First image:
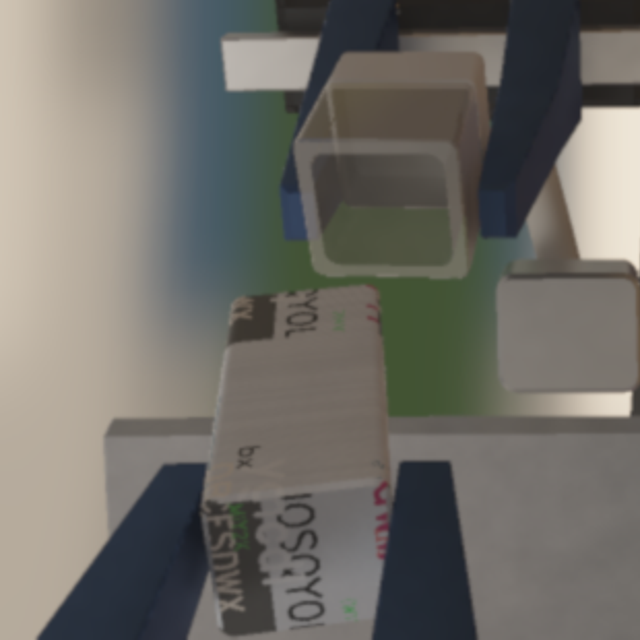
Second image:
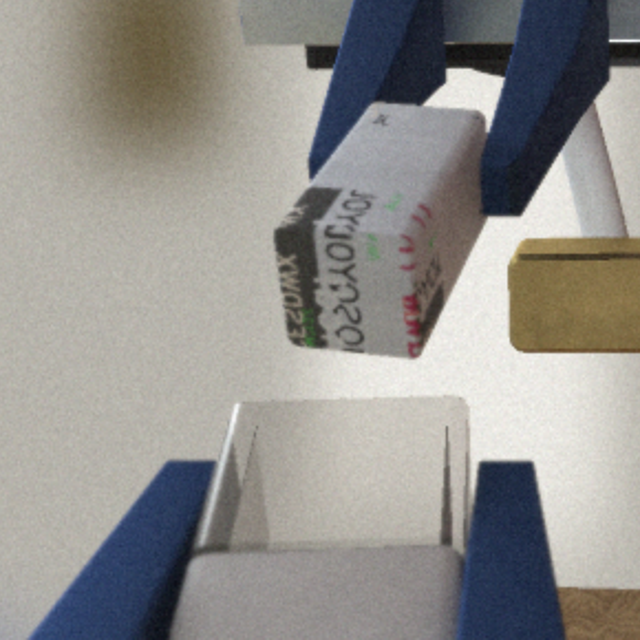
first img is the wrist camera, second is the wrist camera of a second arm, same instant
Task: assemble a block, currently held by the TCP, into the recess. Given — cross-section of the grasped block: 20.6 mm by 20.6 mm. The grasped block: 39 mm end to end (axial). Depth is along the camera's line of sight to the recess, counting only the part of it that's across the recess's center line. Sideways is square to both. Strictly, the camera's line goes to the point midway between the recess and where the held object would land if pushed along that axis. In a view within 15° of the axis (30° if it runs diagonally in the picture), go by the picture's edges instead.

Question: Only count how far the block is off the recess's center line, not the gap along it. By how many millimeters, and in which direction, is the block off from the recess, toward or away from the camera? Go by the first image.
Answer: 5 mm away from the camera
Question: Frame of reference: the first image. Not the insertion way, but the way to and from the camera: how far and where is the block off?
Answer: 5 mm too far from the camera
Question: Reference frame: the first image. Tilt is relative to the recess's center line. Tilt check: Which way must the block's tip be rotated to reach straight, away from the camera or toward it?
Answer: The tip must be rotated 9° toward the camera.
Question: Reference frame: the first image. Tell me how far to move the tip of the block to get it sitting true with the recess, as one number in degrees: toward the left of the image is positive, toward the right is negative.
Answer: -12°
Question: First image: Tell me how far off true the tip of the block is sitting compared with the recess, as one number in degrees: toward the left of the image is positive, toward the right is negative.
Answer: 12°
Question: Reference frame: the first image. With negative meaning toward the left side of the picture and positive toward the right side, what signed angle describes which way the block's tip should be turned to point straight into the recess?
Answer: +12°
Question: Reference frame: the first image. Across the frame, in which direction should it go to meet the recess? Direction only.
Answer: right
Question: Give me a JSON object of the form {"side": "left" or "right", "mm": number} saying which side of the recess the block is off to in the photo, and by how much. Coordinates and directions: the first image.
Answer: {"side": "left", "mm": 3}
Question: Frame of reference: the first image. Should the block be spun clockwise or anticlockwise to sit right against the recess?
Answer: anticlockwise
